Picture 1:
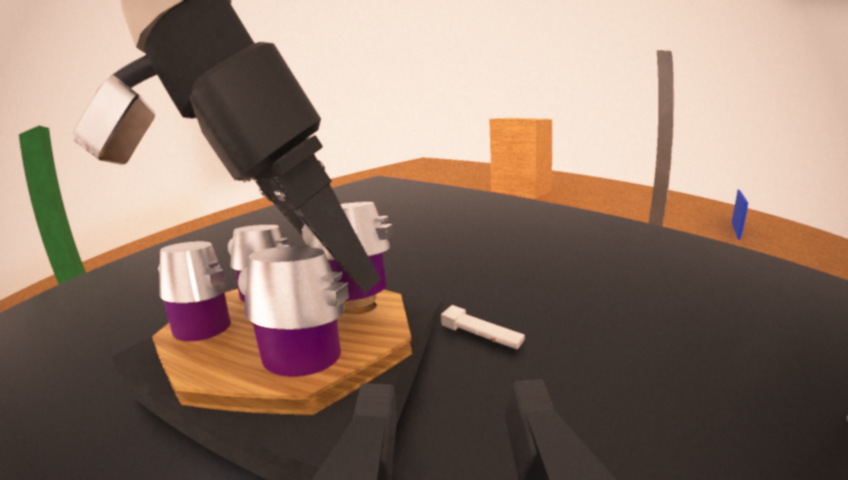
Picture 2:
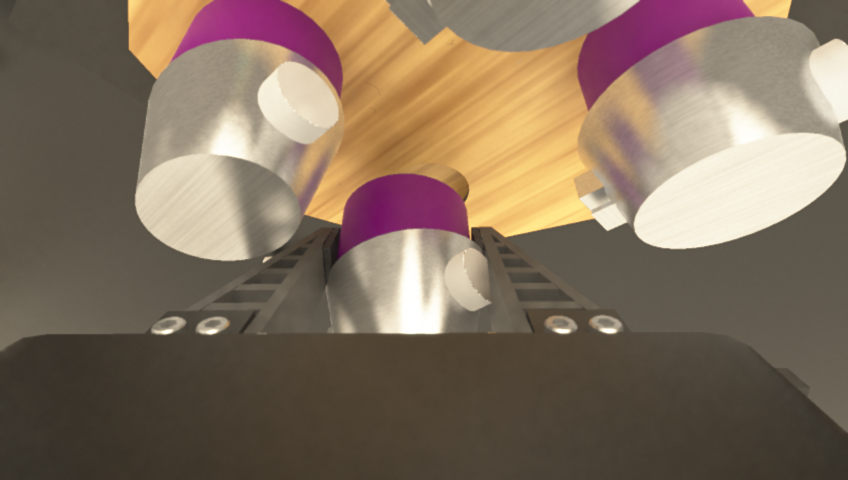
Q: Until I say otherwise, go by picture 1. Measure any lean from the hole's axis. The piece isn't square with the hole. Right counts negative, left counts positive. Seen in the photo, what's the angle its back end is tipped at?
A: 4°
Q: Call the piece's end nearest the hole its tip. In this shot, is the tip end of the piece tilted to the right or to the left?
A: It's tilted to the right.
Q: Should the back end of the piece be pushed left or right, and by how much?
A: Right, 4°
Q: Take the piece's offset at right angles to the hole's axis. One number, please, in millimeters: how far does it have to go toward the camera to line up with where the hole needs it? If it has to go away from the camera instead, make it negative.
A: -9.0 mm
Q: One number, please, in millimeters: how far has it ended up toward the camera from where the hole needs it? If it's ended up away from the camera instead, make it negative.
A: +9.0 mm
